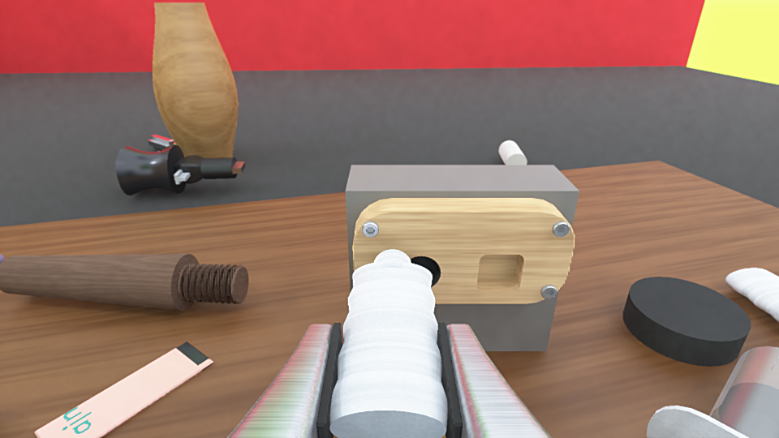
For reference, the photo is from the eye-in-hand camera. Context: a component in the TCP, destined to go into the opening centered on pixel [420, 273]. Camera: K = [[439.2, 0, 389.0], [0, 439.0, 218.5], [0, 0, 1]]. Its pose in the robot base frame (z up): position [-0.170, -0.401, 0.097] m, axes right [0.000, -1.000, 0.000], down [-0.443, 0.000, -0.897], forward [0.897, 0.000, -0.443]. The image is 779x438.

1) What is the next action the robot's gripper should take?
Shift the component 8.2 mm right and 6.4 mm away from the camera. Then guide it straight in.
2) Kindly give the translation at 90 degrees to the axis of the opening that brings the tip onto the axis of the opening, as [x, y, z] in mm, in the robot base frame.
[0.0, -8.6, -5.8]
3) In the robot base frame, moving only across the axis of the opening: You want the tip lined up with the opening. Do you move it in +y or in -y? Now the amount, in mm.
-y, 8.6 mm
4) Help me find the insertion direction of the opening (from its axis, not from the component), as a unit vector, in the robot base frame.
[1.00, 0.00, 0.00]
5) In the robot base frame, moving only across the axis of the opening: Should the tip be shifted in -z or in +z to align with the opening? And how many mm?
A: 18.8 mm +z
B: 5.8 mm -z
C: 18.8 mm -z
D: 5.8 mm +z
B
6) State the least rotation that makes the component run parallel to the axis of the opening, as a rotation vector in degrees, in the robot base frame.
[0, -2, 1]
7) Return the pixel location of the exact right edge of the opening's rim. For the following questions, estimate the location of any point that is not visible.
(439, 272)
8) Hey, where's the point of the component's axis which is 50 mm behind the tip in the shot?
(388, 401)
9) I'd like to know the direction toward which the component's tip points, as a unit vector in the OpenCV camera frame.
[0.02, -0.42, 0.91]
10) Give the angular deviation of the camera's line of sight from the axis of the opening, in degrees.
34°
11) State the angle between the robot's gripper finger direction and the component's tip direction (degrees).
2°
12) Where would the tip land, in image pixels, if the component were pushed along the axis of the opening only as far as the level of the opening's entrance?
(392, 257)
